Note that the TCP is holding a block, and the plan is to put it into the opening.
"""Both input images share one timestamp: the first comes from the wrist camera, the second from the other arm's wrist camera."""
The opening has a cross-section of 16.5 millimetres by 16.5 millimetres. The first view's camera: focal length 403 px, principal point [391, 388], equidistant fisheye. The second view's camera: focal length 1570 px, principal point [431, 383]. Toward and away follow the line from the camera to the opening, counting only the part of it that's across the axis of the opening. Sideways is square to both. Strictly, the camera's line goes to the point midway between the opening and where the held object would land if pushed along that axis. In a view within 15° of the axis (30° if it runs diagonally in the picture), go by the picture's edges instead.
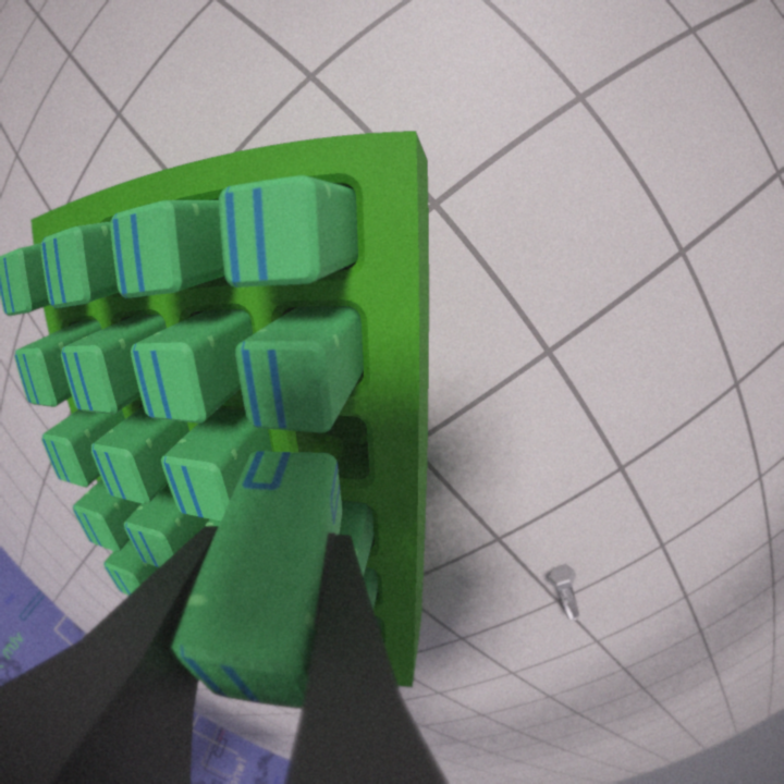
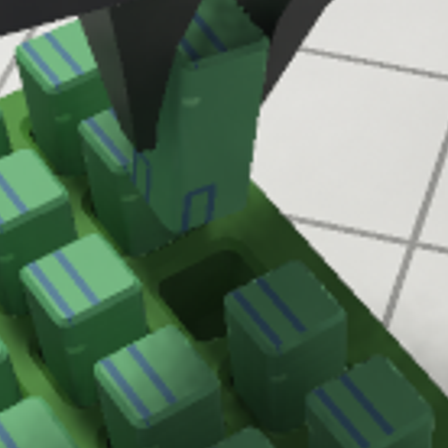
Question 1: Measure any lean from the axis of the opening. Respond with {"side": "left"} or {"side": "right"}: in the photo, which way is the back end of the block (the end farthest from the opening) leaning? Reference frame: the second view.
{"side": "right"}

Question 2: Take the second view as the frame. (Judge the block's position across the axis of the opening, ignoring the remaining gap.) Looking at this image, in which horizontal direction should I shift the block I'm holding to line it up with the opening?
To the right.

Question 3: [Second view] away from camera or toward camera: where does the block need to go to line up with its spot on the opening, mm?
toward camera, 5.1 mm

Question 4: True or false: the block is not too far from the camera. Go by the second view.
False

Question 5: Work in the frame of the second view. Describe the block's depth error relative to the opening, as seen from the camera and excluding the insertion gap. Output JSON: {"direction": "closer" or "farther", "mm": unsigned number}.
{"direction": "farther", "mm": 5.1}
